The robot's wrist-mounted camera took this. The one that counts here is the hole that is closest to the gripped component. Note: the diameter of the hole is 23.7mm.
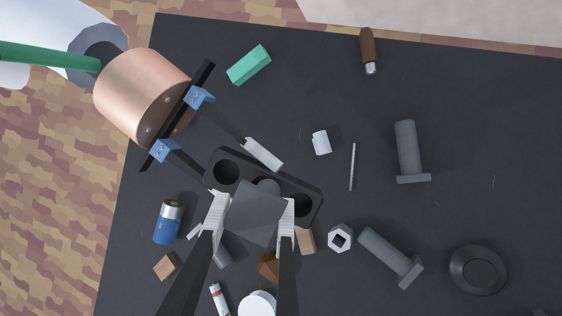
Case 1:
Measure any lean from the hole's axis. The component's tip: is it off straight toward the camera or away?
Away, by 1.5°.

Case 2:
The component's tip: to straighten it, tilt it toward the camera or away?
Toward, by 1.5°.

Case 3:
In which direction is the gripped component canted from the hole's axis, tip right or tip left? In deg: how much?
4.1° right

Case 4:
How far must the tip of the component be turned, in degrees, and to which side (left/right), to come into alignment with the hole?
4.1 degrees, left

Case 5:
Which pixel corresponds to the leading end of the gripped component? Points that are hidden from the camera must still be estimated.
(268, 190)

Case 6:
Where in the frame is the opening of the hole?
(263, 188)

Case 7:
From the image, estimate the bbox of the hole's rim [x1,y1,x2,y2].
[249, 175, 276, 201]

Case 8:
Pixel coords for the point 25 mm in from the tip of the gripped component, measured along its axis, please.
(263, 197)

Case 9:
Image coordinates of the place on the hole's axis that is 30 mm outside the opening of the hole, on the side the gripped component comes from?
(259, 199)

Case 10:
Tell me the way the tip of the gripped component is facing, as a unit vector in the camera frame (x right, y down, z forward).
[0.09, -0.12, 0.99]

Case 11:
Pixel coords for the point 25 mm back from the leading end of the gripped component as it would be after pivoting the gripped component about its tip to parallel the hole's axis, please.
(265, 199)

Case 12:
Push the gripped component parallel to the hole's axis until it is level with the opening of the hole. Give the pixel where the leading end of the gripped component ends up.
(268, 188)
